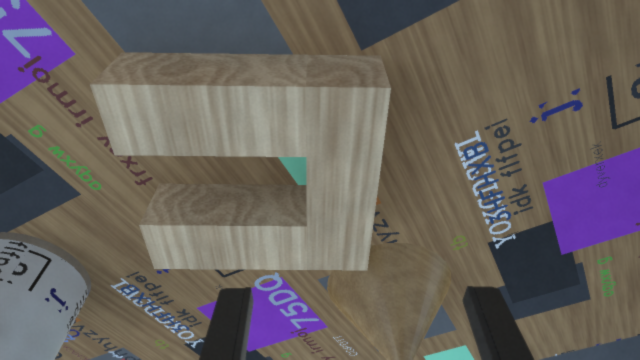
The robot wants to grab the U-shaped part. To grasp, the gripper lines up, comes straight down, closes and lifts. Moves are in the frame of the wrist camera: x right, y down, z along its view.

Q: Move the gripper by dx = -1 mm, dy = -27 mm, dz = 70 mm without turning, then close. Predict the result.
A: It's held firmly, and lifts cleanly.

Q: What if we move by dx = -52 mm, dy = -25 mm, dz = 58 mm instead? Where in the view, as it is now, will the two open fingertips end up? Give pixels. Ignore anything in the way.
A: (145, 191) and (282, 191)

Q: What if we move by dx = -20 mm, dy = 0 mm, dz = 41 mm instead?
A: (216, 262) and (369, 261)

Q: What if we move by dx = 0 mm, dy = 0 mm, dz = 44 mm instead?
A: (272, 260) and (422, 259)

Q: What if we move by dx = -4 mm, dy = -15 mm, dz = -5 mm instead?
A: (234, 238) and (457, 237)

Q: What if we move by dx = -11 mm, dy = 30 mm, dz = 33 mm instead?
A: (235, 356) and (397, 356)

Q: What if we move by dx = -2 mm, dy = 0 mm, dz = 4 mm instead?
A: (249, 290) and (453, 289)
